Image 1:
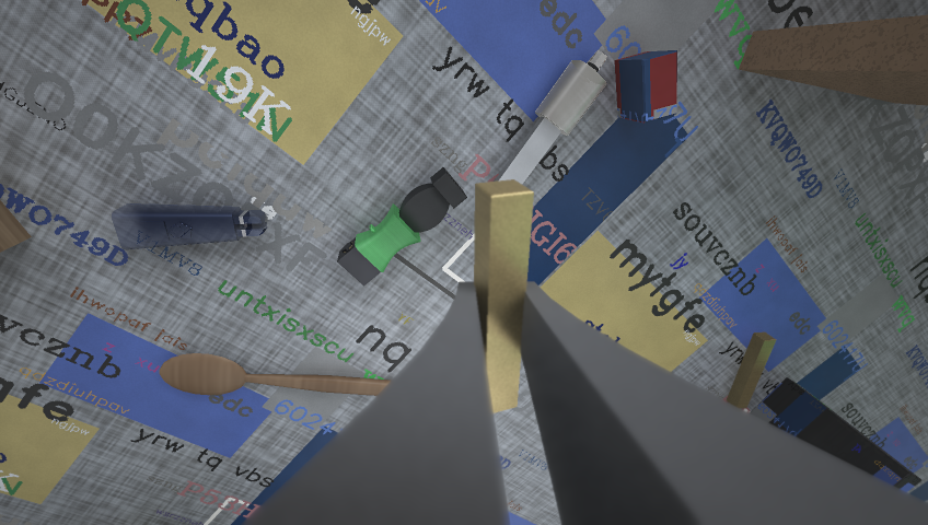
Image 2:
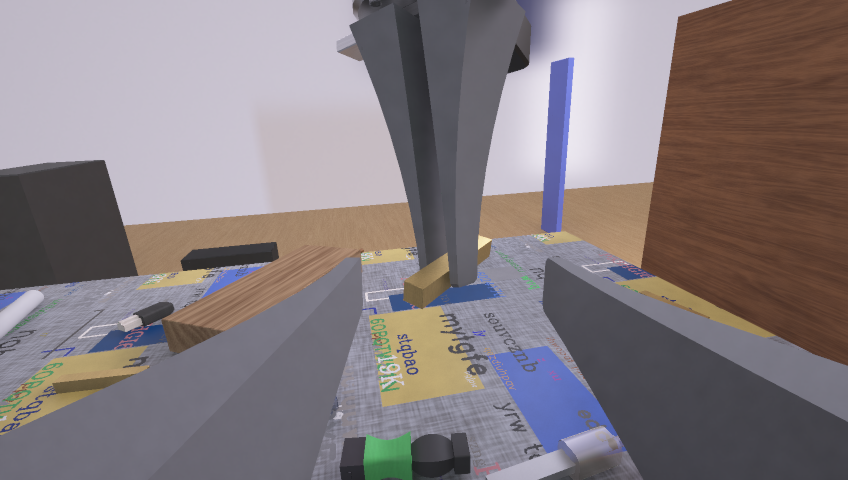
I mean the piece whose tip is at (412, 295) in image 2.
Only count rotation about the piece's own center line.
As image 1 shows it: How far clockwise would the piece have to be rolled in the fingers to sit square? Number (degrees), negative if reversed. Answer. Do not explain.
+19

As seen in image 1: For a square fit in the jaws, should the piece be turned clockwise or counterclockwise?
clockwise

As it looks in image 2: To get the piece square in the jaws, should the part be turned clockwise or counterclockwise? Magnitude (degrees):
counterclockwise, 19°

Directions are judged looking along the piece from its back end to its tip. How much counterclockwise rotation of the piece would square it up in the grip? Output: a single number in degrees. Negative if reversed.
-19
